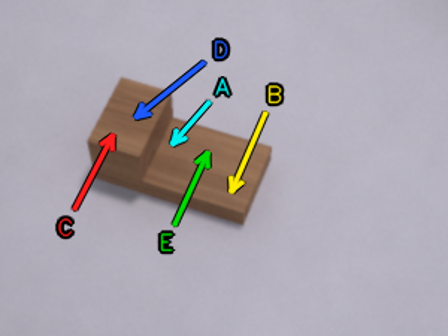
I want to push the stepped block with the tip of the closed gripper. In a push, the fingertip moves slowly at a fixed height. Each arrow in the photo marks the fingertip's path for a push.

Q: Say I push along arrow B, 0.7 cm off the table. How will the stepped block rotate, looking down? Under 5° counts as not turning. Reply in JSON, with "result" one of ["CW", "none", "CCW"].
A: {"result": "CW"}
